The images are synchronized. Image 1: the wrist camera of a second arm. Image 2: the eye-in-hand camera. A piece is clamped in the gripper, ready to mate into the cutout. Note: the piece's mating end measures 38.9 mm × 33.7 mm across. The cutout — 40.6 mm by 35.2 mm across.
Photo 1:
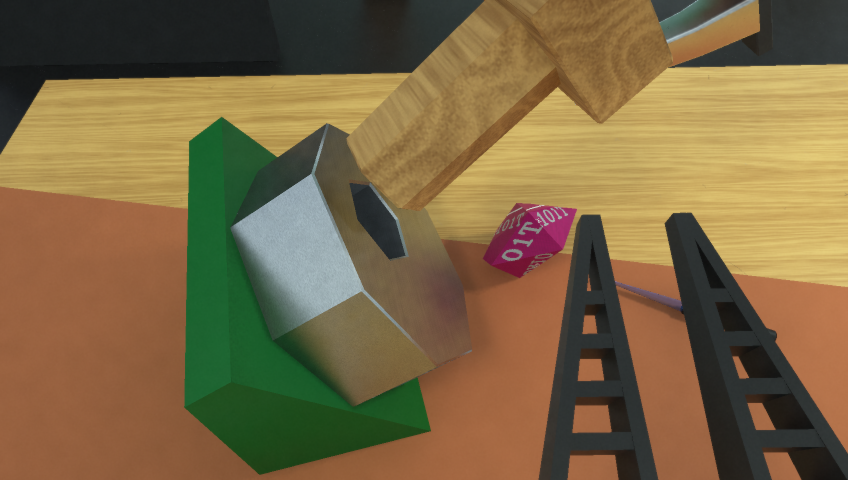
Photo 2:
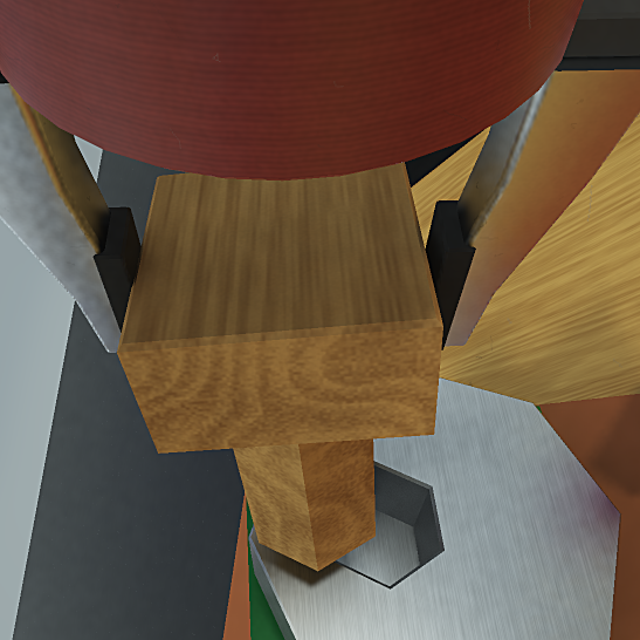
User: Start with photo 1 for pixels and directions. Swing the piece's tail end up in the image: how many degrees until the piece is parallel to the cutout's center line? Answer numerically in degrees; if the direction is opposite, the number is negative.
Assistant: -11

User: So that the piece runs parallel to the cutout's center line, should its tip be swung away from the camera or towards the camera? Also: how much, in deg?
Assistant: 4° away

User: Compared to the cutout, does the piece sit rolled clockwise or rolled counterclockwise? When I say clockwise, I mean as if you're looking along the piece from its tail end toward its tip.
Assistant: Clockwise

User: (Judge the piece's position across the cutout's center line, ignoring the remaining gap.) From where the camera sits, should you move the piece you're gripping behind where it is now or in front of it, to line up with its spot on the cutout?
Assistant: Behind

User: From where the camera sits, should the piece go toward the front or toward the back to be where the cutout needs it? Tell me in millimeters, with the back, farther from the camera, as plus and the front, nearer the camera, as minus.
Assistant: +16.6 mm
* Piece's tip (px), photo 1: (381, 177)
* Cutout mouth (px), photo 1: (379, 219)
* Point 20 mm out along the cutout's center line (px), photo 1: (419, 195)
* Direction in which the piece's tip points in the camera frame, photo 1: [-0.73, 0.64, 0.25]
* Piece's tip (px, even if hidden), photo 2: (315, 512)
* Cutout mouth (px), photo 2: (380, 521)
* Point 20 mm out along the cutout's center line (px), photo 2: (387, 497)
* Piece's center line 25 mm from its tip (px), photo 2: (309, 463)
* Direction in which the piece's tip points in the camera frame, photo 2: [0.11, 0.68, 0.72]
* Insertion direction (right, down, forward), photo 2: [0.02, 0.54, 0.84]
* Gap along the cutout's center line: 15.7 mm
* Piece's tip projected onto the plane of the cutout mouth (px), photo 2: (314, 529)
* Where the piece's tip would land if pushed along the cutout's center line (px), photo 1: (349, 198)
